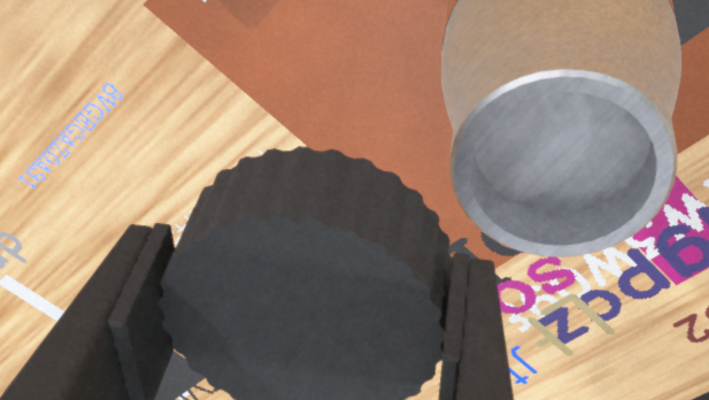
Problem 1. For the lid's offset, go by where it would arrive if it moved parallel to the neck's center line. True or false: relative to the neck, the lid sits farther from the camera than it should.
True
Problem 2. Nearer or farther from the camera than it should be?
farther
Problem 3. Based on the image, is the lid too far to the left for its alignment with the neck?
Yes
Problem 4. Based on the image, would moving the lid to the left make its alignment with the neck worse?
Yes
